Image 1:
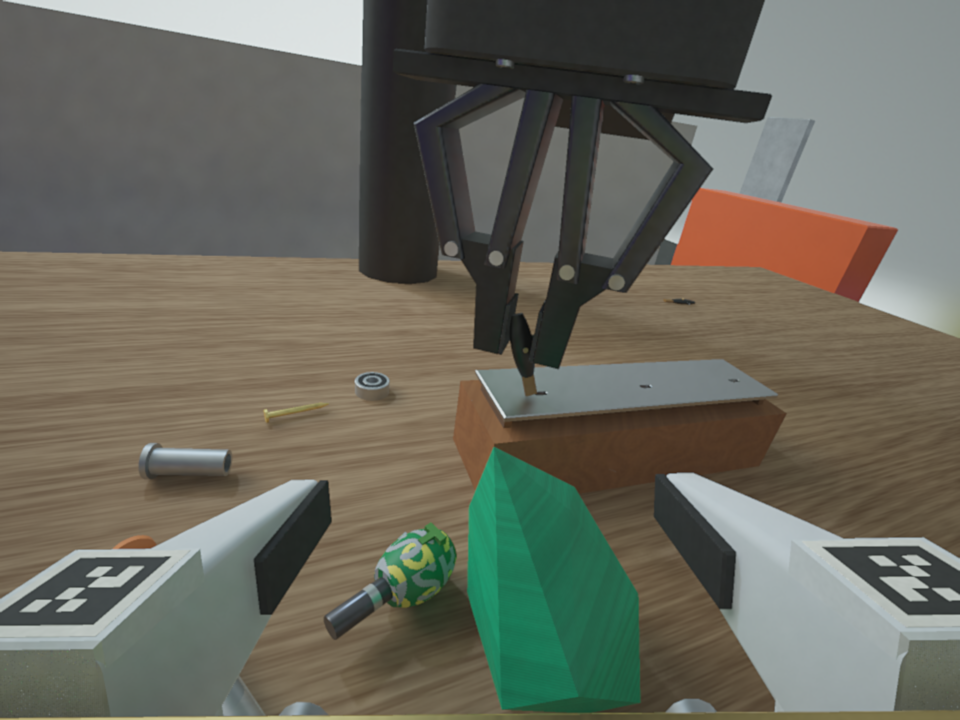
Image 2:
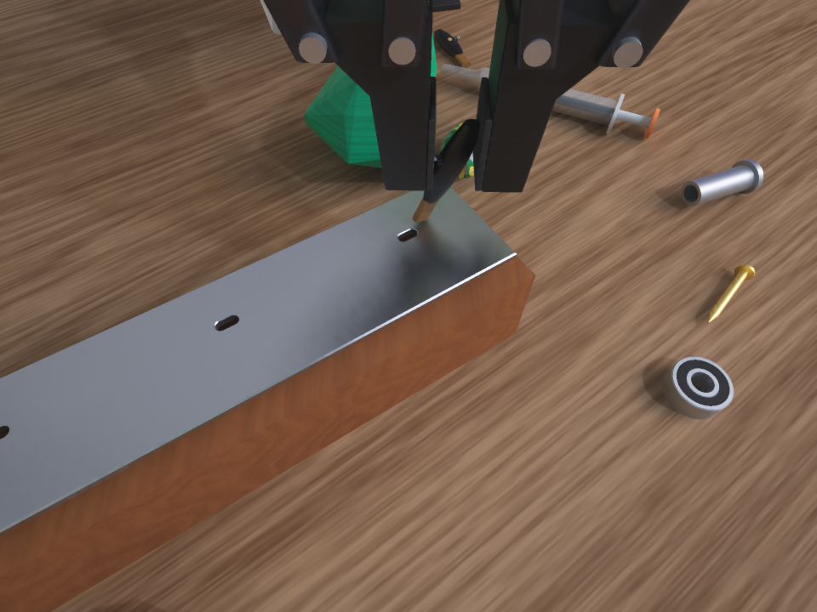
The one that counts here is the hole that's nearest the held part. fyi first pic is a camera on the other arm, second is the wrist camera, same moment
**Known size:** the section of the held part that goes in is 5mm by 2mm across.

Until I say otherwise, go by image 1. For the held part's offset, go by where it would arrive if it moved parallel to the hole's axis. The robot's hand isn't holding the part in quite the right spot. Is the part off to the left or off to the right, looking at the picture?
It's off to the left.
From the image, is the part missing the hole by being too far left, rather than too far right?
Yes
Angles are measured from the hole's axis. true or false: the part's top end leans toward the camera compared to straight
false
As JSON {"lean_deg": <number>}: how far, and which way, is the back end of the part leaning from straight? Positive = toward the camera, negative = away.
{"lean_deg": -2.1}
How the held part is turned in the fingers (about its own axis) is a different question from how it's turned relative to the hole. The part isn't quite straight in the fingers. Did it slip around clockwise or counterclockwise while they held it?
It slipped around counterclockwise, 31.6 degrees.
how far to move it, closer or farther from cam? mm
farther, 4.6 mm
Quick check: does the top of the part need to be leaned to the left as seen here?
No.
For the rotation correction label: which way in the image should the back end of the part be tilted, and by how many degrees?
Right, 19.8°
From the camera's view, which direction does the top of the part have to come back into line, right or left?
Right
